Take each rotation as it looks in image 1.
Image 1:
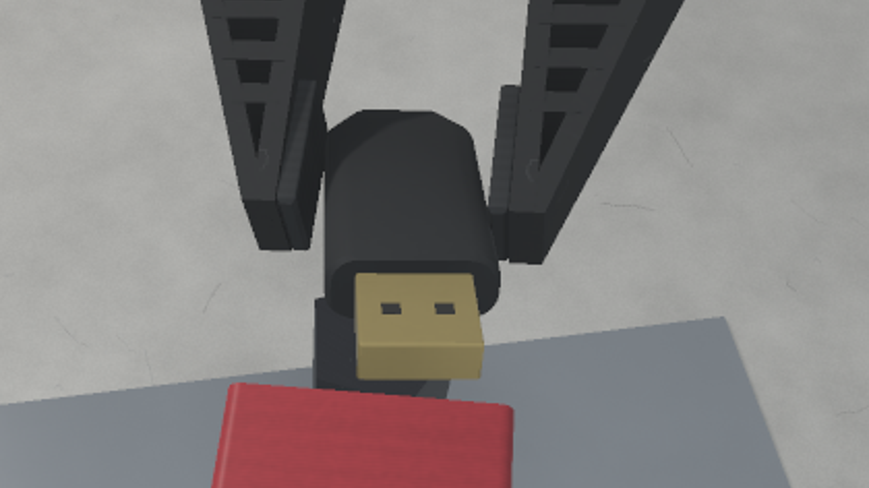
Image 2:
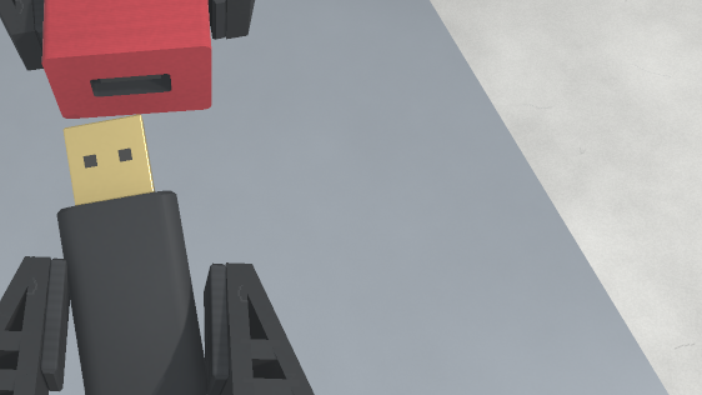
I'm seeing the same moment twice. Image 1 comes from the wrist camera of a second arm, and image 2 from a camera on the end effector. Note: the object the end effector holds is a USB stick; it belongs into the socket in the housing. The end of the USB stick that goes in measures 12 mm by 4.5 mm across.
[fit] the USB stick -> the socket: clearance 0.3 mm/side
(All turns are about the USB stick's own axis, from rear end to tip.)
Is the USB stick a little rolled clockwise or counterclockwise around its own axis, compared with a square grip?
clockwise
